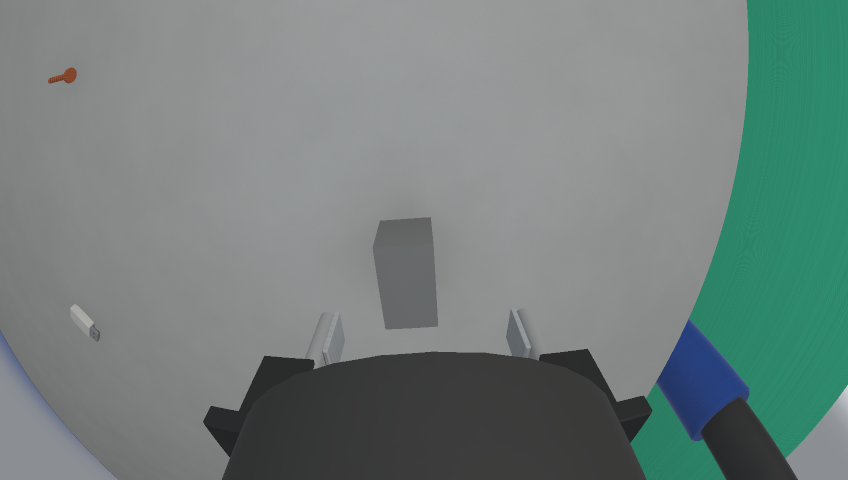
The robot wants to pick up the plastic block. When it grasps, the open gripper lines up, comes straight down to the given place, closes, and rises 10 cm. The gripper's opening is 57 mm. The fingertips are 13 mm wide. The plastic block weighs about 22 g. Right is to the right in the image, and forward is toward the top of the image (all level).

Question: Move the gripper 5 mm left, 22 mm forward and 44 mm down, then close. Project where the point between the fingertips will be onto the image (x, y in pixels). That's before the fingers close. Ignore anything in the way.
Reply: (410, 219)

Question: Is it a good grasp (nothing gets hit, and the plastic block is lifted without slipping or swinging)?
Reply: Yes.
